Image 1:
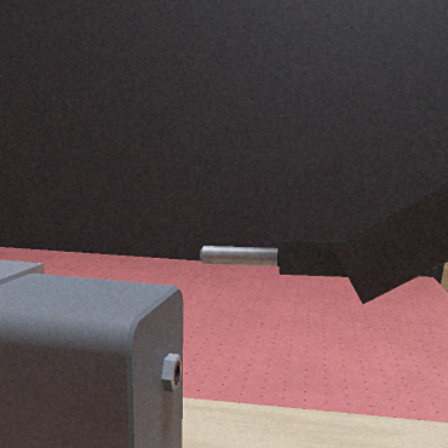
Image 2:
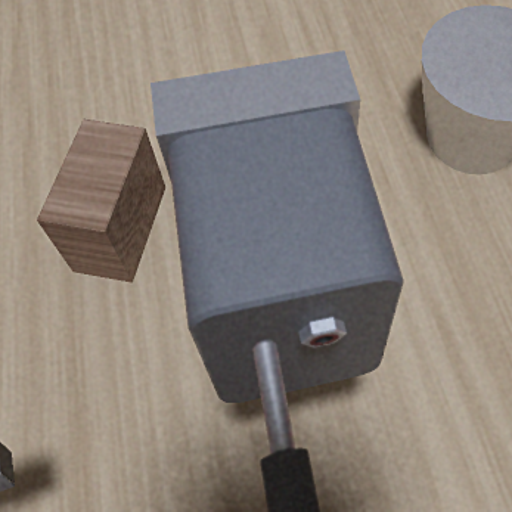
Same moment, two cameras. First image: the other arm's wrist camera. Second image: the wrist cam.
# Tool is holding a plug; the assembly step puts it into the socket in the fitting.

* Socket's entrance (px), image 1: (177, 373)
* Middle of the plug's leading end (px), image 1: (201, 254)
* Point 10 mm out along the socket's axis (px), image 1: (213, 377)
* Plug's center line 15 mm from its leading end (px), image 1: (267, 256)
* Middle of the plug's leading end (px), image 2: (264, 343)
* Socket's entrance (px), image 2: (324, 339)
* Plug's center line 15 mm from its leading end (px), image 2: (280, 435)
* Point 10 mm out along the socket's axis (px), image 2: (334, 385)
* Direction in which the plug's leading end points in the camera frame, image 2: [-0.21, -0.76, 0.61]
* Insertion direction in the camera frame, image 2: [-0.21, -0.79, 0.58]
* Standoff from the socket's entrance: 9.2 mm
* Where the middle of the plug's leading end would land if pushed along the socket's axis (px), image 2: (255, 292)
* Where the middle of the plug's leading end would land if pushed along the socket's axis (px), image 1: (162, 251)
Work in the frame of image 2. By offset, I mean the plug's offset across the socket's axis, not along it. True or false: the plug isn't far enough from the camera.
True
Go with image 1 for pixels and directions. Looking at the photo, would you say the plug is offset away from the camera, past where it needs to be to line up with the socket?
No
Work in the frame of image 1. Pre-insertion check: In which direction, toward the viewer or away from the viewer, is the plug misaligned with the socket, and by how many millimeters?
Toward the viewer, 22.6 mm
